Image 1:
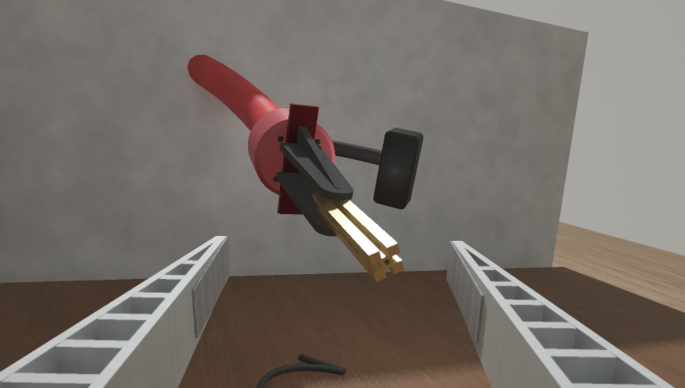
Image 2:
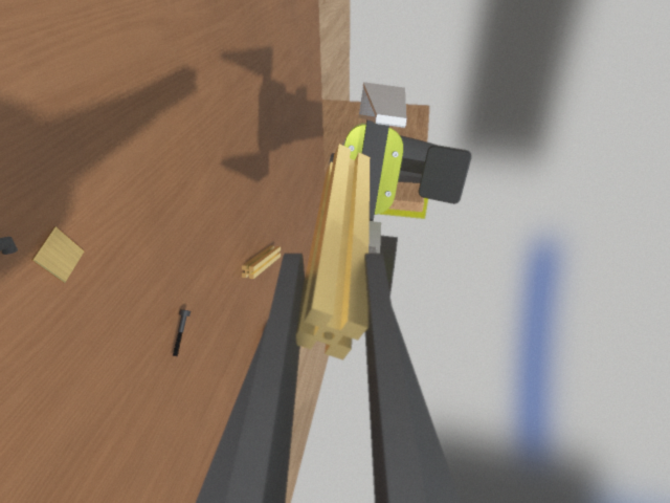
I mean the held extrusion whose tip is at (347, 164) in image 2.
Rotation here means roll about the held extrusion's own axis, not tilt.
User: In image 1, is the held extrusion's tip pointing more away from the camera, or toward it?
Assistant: toward
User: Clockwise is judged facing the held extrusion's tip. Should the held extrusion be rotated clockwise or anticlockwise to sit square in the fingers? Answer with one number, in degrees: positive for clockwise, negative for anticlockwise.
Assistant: 24
